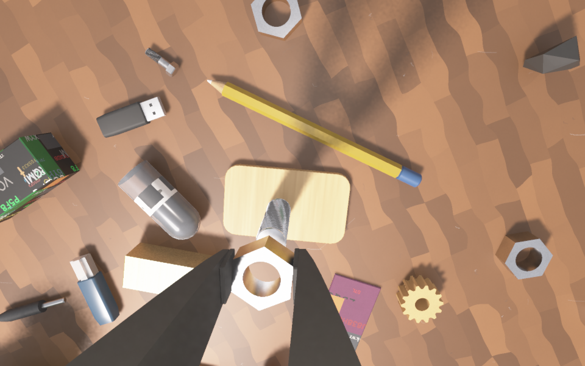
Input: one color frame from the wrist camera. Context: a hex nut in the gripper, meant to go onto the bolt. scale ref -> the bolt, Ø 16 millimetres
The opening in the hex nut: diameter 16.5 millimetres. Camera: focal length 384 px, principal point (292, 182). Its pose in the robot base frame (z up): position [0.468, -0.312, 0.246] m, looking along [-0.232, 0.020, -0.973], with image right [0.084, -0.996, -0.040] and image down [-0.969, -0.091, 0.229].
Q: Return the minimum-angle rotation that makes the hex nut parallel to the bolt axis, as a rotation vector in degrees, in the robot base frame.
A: [3, 0, 0]

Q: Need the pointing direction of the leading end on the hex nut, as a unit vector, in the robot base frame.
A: [0.00, -0.04, -1.00]

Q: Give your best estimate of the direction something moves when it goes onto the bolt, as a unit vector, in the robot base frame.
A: [0.00, 0.00, -1.00]

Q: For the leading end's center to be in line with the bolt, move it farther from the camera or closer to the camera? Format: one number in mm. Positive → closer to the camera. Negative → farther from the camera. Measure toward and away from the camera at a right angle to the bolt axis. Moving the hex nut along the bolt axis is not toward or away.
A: +2.1

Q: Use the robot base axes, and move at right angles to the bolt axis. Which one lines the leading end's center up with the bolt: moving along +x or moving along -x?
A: +x
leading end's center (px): (266, 265)
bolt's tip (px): (270, 242)
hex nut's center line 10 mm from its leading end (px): (263, 275)
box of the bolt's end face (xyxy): [256, 228, 284, 255]
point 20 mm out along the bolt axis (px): (266, 258)
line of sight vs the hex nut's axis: 27 degrees
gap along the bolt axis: 22.2 mm
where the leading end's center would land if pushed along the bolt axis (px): (271, 246)
